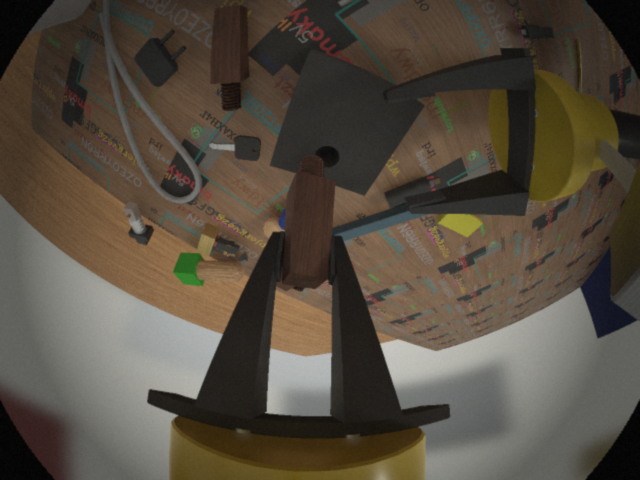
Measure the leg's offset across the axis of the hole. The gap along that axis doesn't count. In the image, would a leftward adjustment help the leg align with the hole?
No
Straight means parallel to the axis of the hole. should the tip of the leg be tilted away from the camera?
yes
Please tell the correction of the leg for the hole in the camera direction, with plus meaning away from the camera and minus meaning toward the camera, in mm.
-2.9 mm
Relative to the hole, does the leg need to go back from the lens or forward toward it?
Forward toward the lens, 2.9 mm.
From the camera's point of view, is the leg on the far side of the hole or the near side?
The far side
